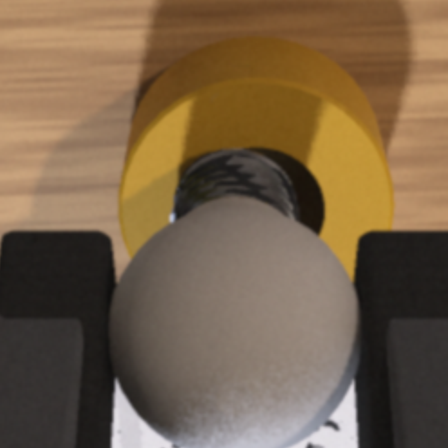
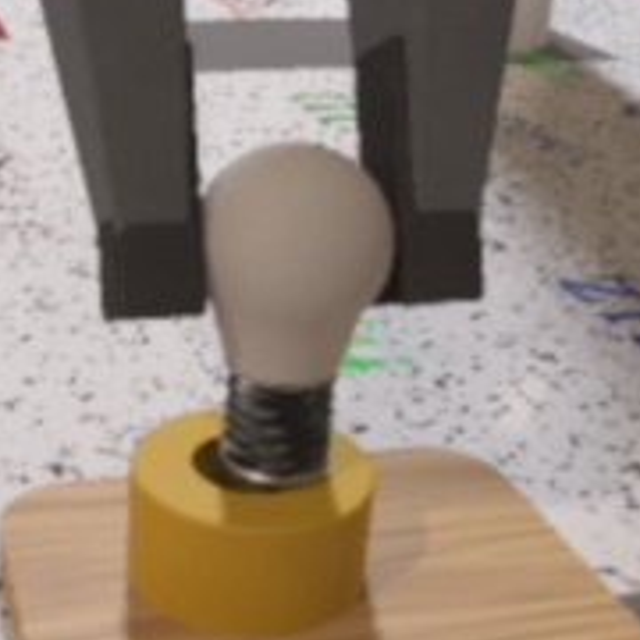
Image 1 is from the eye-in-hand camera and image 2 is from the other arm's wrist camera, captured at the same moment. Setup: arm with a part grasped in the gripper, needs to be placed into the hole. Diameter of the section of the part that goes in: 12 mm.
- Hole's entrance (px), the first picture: (256, 212)
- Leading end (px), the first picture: (234, 204)
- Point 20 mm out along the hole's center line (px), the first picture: (259, 311)
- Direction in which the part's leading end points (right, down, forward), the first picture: [0.00, -0.49, 0.87]
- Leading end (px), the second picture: (274, 458)
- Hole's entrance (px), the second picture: (252, 462)
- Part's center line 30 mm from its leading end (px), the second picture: (295, 192)
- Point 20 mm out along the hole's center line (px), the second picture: (264, 291)
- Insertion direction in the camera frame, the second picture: [-0.03, 0.91, 0.41]
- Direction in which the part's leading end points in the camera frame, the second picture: [-0.03, 0.91, 0.41]
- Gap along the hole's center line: 0.9 mm
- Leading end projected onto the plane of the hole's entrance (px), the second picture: (273, 466)
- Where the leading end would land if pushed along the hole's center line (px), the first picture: (234, 200)
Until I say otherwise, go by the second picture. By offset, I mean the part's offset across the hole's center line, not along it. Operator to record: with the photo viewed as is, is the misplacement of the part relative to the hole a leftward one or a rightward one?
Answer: Rightward
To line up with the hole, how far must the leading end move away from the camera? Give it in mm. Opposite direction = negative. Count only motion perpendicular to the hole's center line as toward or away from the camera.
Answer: 0.5
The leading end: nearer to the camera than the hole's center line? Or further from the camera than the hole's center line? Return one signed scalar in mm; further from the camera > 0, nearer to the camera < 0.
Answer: -0.5
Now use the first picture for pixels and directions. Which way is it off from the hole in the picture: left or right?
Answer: Left
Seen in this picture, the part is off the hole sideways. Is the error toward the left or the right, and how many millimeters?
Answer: Toward the left, 2.0 mm
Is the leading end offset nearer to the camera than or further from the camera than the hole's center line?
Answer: Nearer
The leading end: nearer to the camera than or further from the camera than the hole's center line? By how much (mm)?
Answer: Nearer, 1.3 mm
